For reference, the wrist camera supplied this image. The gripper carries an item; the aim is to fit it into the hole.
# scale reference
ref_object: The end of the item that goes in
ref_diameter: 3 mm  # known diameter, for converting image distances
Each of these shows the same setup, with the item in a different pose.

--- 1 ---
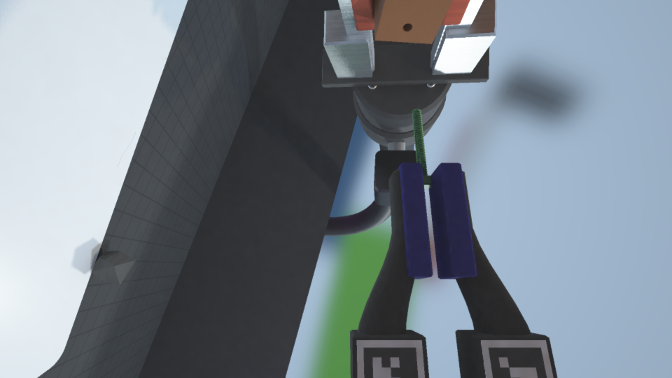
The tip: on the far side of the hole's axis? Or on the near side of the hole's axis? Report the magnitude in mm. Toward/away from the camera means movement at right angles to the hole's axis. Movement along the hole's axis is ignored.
near side, 1 mm

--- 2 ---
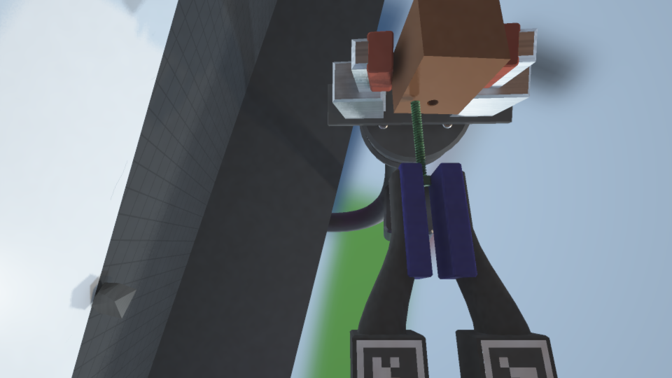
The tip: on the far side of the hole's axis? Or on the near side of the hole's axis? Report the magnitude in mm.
near side, 5 mm

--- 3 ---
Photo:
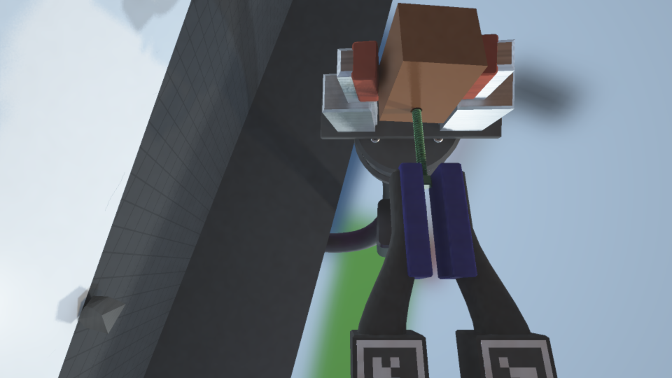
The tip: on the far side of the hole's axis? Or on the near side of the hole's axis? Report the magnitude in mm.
0 mm

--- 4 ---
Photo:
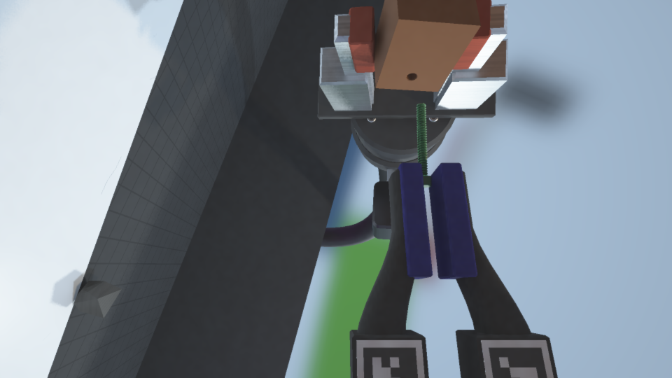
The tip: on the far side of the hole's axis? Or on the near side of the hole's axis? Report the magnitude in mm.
near side, 1 mm

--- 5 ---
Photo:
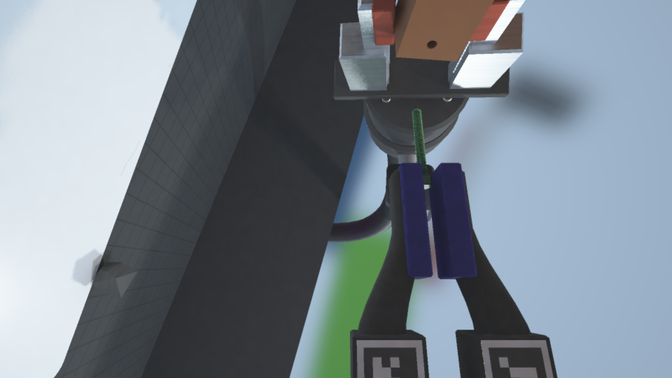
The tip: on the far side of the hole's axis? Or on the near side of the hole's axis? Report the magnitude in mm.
0 mm
